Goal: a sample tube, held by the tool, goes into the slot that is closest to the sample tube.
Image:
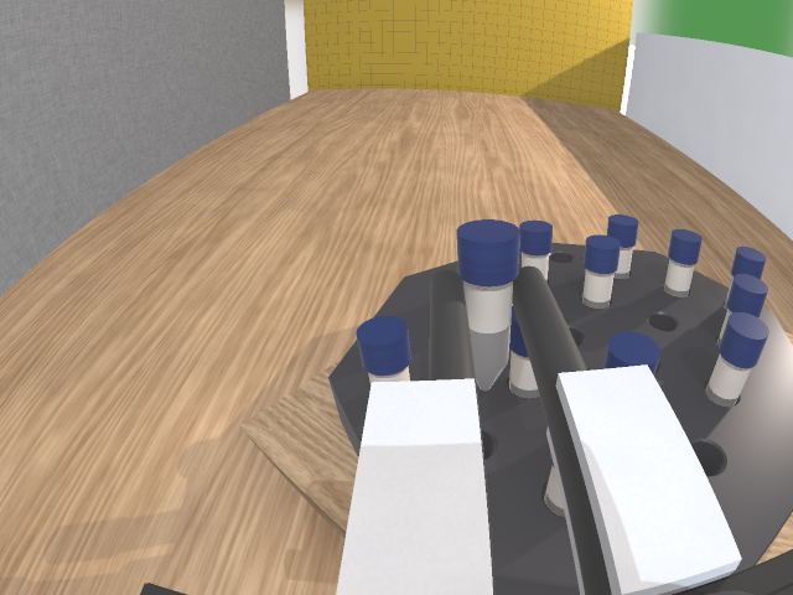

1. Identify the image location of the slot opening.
(471, 443)

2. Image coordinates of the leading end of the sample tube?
(485, 387)

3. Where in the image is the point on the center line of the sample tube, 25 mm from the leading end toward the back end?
(487, 329)

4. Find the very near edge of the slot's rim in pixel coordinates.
(471, 462)

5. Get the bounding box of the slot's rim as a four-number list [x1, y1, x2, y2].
[448, 426, 495, 462]

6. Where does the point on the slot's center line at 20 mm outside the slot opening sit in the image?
(472, 403)

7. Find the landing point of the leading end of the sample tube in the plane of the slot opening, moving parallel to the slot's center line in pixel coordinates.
(484, 408)

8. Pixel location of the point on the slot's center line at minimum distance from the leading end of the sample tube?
(472, 423)

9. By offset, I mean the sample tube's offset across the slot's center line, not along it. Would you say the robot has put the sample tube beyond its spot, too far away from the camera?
Yes

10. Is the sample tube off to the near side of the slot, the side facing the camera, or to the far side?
far

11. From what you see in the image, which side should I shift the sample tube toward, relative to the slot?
The left

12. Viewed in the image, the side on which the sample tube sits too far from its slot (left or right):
Right

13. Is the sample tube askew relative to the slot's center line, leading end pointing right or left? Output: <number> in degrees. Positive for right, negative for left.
-1

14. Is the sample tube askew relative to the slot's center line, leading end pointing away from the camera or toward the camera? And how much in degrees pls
0°

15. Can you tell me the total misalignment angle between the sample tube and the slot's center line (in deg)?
1°
